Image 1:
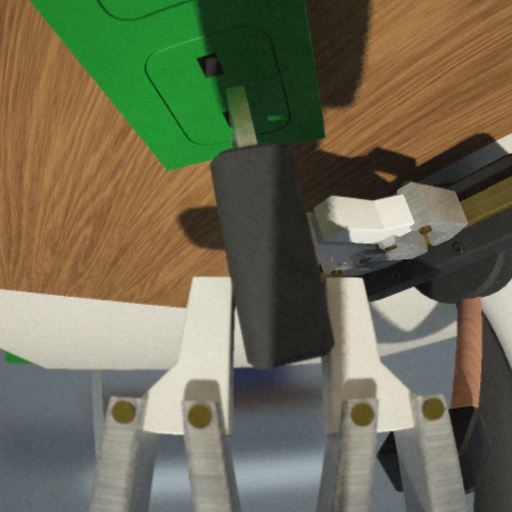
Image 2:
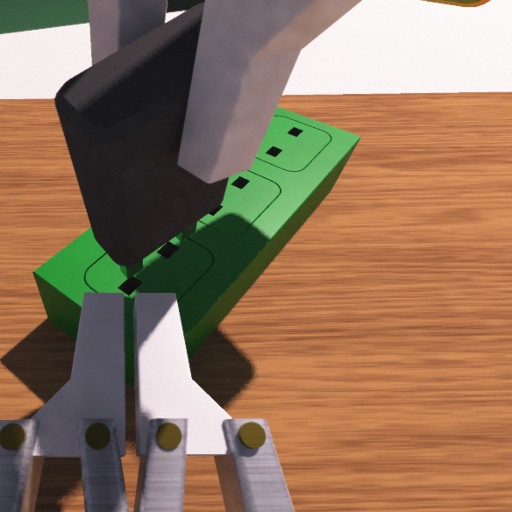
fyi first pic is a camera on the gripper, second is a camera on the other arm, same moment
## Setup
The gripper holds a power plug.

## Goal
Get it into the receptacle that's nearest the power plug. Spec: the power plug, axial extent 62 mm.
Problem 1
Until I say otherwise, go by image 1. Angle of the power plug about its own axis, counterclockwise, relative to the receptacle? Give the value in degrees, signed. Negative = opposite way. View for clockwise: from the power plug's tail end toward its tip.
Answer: -13.6
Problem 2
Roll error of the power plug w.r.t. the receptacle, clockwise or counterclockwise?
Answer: Clockwise
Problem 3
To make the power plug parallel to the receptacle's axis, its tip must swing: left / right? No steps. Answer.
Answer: Right
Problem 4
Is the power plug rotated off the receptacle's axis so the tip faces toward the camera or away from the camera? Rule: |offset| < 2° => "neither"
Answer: Toward
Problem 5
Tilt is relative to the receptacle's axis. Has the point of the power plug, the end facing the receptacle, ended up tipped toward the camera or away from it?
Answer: Toward the camera
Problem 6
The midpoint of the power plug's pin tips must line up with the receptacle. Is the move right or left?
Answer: Left
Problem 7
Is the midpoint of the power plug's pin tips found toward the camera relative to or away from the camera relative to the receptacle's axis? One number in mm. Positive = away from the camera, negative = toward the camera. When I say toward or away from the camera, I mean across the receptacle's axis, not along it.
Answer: -0.4
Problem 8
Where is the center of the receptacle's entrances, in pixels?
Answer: (223, 93)
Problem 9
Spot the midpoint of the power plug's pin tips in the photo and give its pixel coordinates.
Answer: (236, 117)
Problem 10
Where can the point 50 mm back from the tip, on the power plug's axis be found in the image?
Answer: (275, 304)
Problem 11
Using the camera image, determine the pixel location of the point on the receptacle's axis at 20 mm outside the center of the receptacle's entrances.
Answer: (223, 145)
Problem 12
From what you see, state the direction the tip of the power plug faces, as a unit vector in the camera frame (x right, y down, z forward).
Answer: [-0.20, -0.98, 0.07]
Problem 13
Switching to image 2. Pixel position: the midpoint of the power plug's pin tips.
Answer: (158, 251)
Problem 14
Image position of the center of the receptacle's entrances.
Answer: (149, 267)
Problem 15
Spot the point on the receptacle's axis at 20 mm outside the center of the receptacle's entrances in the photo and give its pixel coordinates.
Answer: (153, 224)
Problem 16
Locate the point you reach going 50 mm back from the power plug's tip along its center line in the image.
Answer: (159, 122)
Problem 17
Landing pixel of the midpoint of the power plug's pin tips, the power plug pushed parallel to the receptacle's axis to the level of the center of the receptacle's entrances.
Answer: (156, 272)
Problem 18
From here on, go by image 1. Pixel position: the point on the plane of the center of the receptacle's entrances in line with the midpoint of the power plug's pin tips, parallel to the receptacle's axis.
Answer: (235, 92)
